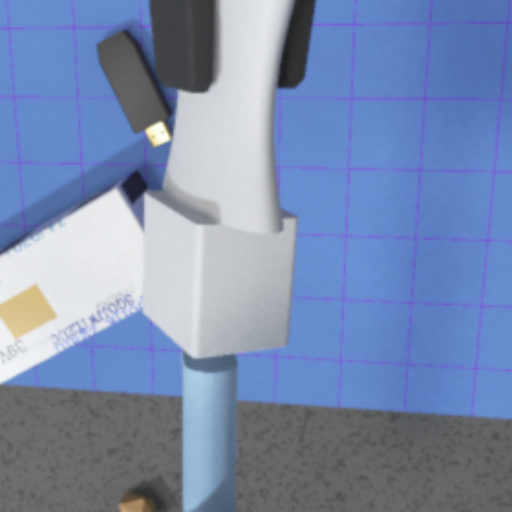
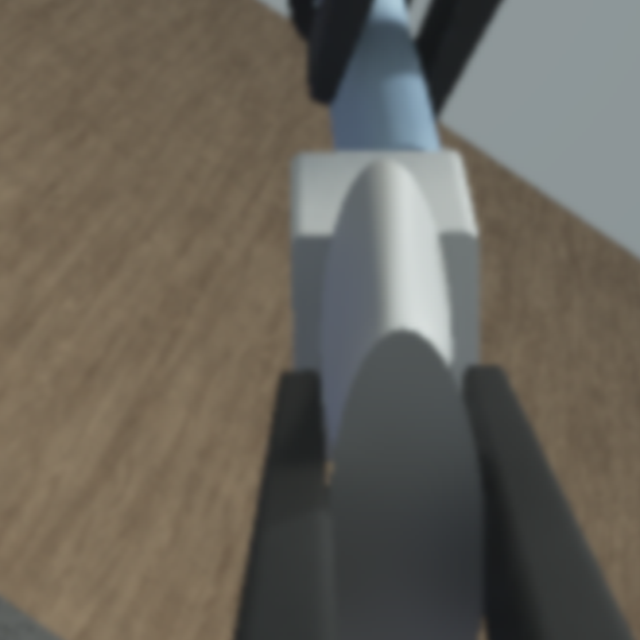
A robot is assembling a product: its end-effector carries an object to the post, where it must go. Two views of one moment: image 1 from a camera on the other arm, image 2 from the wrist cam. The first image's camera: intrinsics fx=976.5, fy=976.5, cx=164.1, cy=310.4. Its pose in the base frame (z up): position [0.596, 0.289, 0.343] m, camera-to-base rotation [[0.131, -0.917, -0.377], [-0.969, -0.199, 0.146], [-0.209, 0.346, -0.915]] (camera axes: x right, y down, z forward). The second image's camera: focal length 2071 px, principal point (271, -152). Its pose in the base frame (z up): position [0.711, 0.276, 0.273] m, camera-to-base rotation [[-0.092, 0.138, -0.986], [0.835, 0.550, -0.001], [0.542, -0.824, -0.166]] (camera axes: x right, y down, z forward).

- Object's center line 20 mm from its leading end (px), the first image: (219, 183)
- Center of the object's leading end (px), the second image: (376, 254)
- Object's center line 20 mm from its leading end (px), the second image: (387, 364)
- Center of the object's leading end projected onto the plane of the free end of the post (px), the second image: (374, 241)
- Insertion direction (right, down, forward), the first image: [0.01, 0.95, 0.32]
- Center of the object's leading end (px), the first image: (212, 328)
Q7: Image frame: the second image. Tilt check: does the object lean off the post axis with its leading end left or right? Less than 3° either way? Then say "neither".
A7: neither
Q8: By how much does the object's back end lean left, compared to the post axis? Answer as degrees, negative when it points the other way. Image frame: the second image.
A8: 1
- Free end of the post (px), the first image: (209, 356)
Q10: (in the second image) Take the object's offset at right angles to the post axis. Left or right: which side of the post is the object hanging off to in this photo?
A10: left
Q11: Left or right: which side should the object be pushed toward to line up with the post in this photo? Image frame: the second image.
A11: right
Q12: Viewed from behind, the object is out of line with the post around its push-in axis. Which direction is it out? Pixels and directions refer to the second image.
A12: Counterclockwise
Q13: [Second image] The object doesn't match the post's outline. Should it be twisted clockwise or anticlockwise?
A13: clockwise
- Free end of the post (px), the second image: (395, 207)
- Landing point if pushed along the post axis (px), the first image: (212, 347)
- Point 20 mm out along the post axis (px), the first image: (210, 208)
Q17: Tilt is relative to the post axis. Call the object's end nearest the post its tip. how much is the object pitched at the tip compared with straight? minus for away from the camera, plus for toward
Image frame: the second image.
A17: -2°
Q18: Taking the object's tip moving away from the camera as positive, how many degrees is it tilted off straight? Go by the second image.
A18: 2°
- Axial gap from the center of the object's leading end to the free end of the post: 2.7 mm
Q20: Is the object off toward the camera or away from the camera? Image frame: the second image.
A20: away from the camera
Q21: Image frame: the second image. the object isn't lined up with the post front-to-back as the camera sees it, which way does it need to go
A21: forward, toward the camera
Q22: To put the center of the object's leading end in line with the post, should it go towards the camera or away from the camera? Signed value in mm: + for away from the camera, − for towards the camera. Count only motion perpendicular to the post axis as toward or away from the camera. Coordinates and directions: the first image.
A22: -3.5
